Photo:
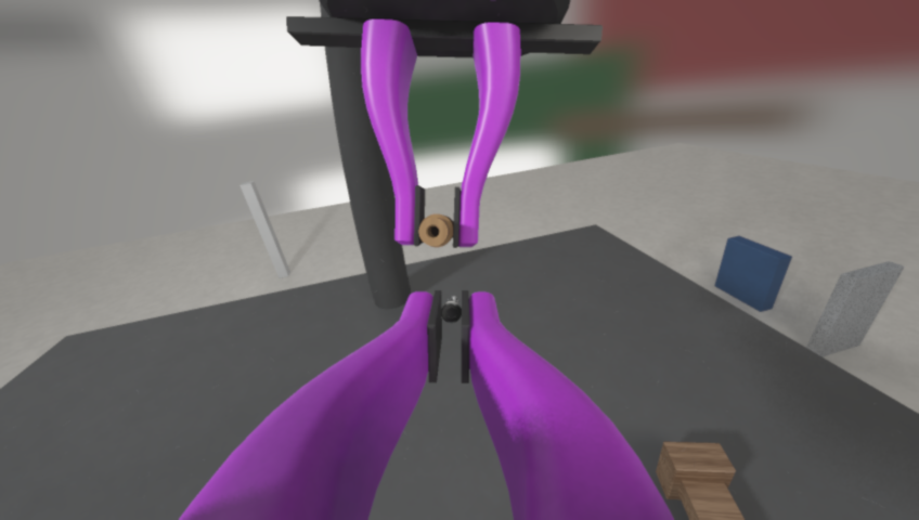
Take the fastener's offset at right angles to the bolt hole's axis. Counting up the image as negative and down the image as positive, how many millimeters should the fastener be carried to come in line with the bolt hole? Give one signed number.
-24.7 mm
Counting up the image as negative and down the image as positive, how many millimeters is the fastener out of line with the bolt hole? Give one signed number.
+24.7 mm
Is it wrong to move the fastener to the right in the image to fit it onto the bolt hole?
Yes
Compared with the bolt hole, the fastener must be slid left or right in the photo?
Left
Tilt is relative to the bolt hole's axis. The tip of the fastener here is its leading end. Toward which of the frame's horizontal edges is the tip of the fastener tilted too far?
Toward the bottom edge
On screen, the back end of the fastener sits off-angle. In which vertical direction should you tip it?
Down
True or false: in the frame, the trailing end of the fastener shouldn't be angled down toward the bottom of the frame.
False
